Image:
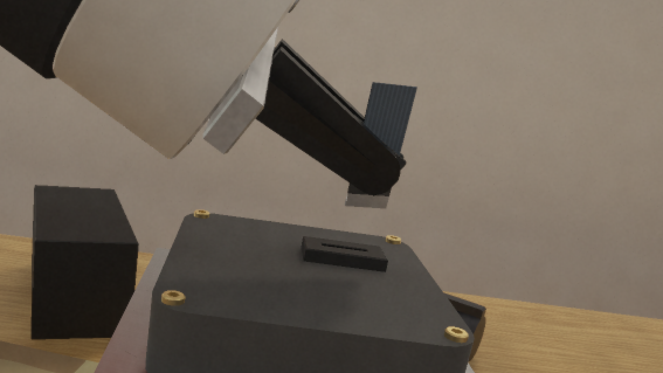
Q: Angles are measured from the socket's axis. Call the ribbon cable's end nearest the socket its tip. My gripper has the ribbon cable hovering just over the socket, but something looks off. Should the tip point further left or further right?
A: Further right.
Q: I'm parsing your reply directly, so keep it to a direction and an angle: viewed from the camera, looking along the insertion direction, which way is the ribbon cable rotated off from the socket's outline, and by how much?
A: counterclockwise 11°
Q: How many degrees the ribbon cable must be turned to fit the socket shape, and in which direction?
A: 11° clockwise
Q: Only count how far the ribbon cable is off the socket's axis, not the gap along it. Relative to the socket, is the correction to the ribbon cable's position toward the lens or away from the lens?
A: Away from the lens
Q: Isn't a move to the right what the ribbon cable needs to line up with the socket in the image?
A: No
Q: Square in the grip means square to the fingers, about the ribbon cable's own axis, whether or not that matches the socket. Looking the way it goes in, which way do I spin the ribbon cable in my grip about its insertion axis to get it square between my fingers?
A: Clockwise
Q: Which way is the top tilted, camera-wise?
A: Toward the camera.
